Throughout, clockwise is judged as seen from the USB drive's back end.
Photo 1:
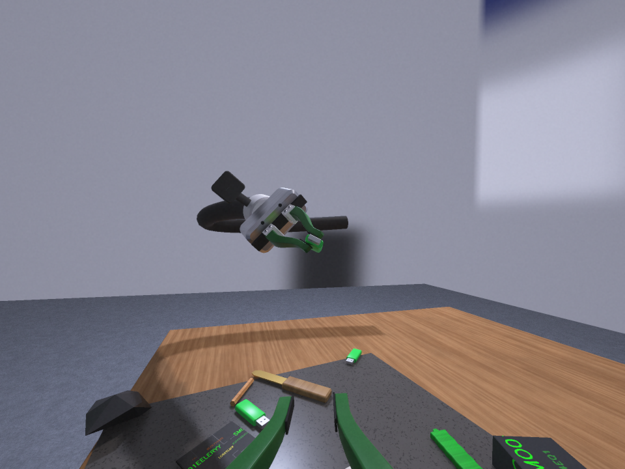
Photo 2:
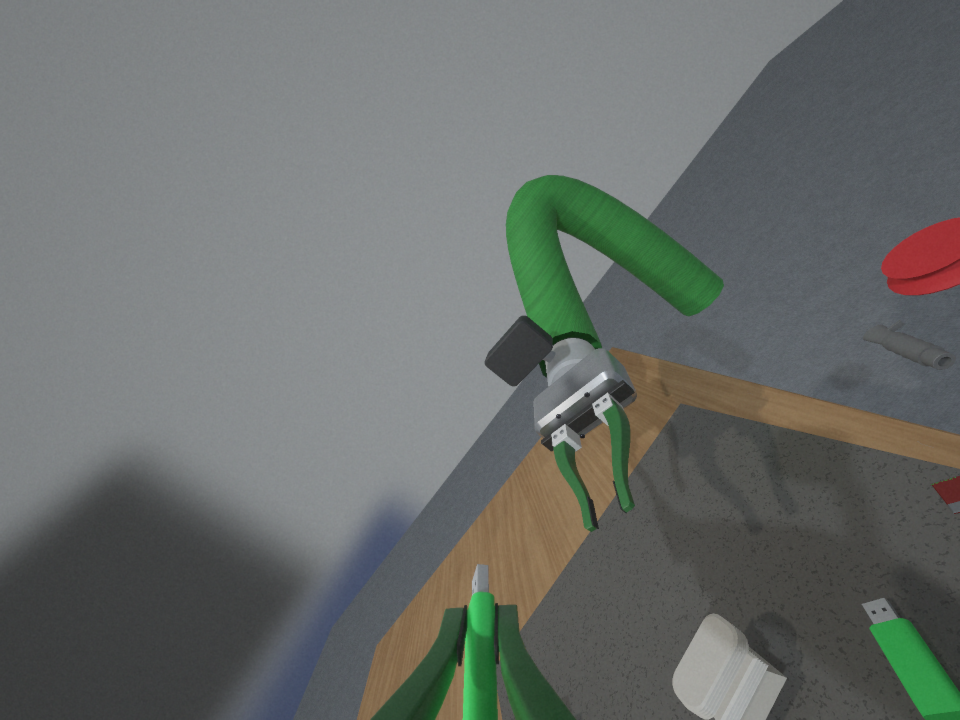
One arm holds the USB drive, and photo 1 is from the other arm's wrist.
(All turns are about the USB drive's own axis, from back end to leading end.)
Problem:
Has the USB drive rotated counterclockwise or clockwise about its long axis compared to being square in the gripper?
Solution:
Clockwise

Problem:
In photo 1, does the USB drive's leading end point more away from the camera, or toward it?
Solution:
Toward
